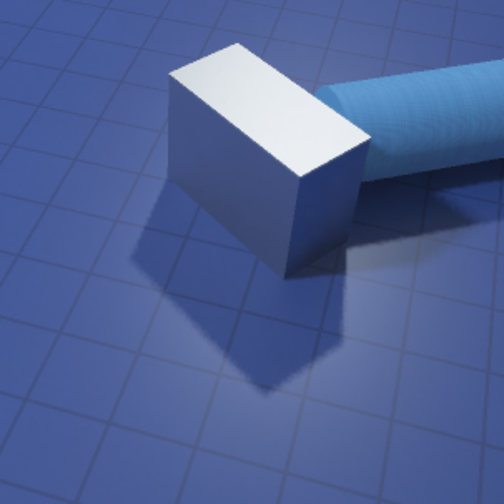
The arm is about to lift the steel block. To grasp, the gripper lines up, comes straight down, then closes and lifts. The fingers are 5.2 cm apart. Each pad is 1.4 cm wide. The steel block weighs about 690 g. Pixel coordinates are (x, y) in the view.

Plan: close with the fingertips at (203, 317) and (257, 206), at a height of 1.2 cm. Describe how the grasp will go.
A finger hits the steel block on the way in.
